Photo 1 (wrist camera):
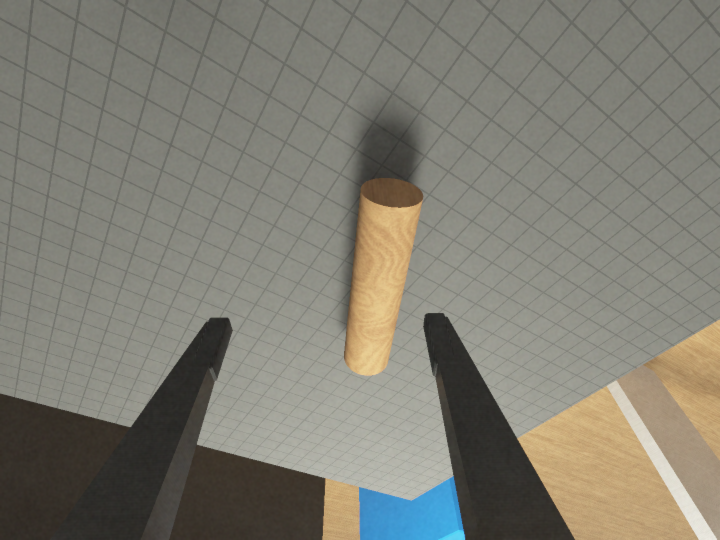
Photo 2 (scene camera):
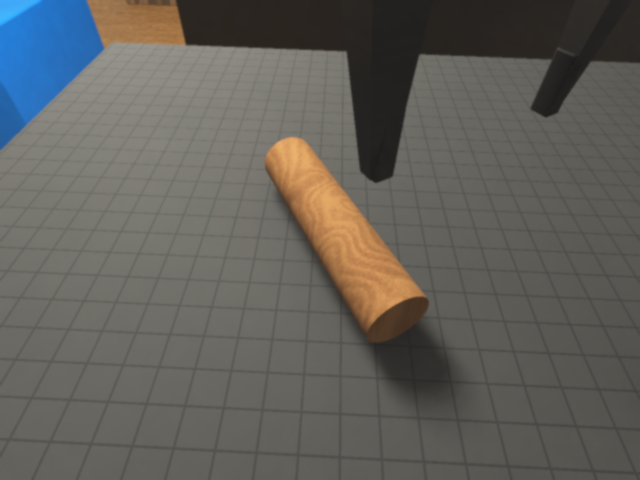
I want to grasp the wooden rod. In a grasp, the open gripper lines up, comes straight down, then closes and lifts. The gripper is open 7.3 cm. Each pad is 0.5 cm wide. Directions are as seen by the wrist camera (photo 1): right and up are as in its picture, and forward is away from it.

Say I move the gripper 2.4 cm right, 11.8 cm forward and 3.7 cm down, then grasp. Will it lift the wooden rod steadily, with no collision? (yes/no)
yes

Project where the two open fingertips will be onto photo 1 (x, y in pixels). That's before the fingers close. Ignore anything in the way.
(324, 353) and (431, 351)

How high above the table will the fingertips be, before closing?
1.8 cm

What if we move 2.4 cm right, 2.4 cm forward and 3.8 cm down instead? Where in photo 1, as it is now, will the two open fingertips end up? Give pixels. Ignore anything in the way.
(303, 403) and (468, 399)

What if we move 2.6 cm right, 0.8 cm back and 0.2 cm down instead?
(296, 334) and (500, 329)

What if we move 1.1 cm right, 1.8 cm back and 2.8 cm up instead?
(247, 247) and (466, 243)

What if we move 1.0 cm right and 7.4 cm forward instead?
(292, 305) and (420, 303)
